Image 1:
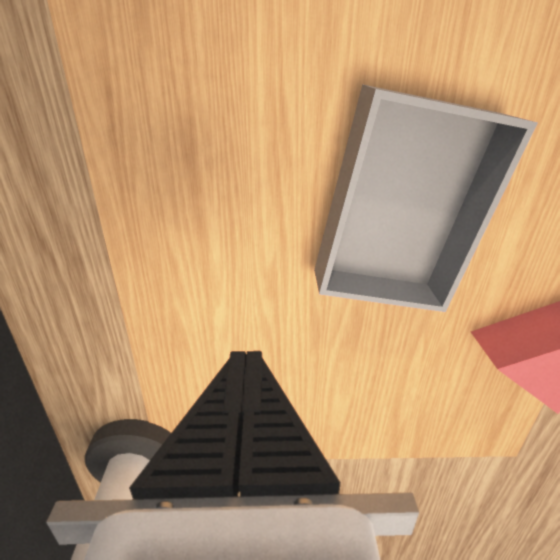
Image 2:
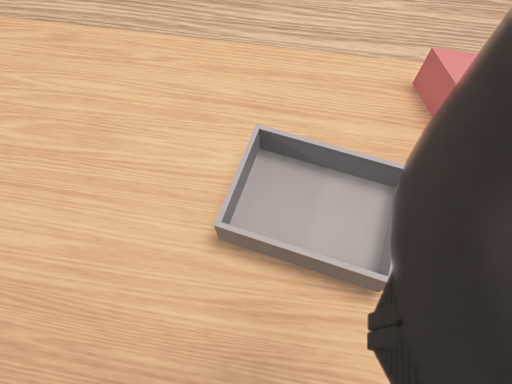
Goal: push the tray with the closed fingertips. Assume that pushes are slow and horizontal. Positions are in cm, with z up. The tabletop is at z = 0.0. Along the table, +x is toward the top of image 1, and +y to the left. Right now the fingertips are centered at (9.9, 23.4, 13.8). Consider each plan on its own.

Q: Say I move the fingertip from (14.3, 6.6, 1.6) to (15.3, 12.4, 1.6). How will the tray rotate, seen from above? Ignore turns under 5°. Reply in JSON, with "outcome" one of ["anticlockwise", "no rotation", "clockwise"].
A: {"outcome": "anticlockwise"}

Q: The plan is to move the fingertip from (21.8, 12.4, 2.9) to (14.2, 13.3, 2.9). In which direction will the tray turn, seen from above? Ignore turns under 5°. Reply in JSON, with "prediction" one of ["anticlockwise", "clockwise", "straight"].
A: {"prediction": "straight"}
